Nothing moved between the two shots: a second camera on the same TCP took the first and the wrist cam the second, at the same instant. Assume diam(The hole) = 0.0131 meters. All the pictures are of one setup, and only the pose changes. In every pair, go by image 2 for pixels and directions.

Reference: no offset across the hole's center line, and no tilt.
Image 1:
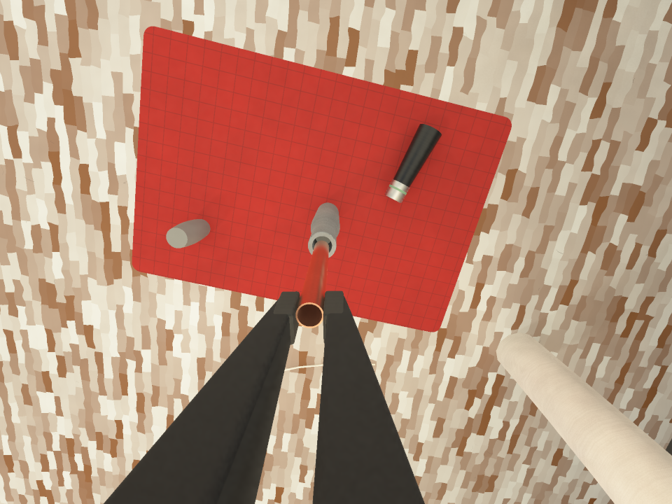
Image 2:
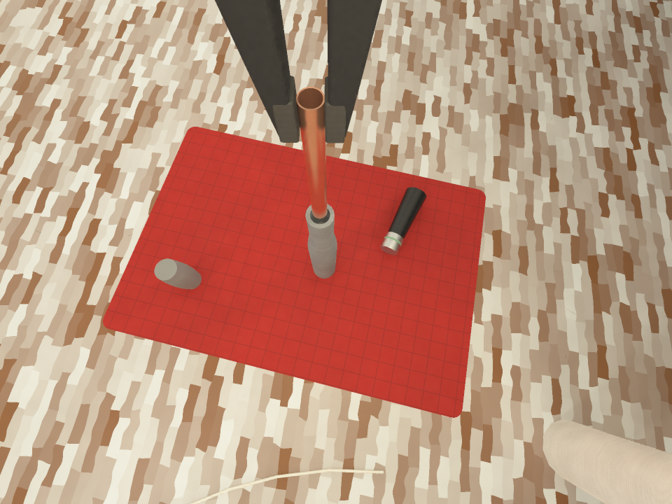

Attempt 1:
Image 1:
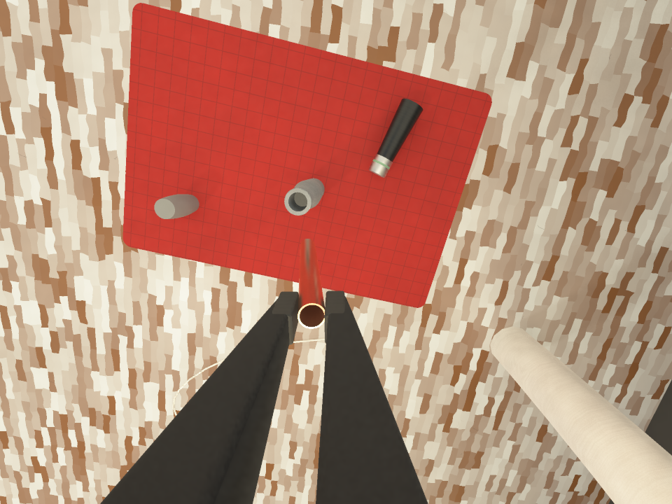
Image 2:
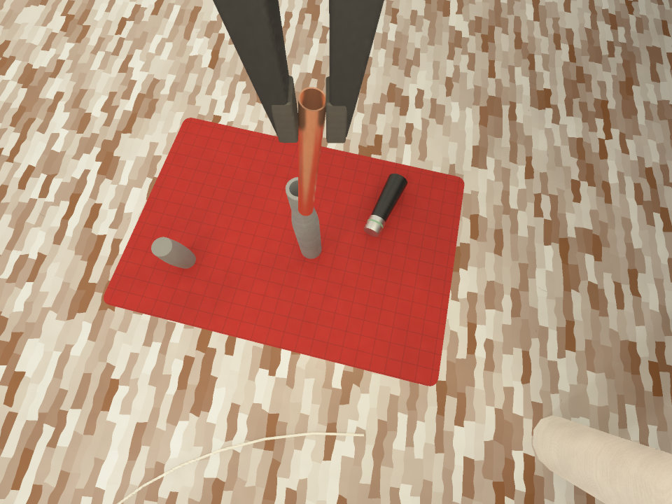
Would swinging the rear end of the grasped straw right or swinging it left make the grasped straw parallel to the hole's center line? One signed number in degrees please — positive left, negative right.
6

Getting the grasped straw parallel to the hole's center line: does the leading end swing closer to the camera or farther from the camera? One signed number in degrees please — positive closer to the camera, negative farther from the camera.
2

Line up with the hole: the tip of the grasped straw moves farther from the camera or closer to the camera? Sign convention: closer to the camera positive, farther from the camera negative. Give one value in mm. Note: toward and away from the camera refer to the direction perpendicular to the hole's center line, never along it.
-27

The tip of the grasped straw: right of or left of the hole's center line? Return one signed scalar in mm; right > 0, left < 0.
2

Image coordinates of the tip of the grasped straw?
(305, 208)

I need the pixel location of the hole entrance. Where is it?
(298, 188)

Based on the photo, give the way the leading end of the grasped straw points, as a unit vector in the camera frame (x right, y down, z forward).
[-0.12, 0.25, 0.96]
